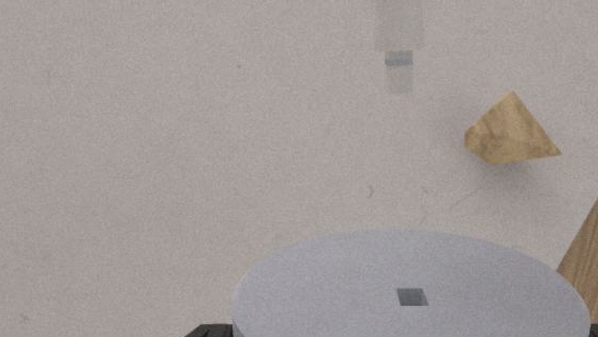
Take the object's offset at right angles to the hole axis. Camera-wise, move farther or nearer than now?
Nearer
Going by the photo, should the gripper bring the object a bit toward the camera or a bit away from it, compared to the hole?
A bit toward the camera, 10 mm.
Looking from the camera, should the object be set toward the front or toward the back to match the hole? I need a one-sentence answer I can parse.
It should be set toward the front.
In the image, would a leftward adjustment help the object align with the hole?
No
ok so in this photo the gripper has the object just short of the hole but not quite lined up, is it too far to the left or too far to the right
too far to the left
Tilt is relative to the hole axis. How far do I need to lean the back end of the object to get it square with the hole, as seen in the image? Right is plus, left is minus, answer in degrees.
4°
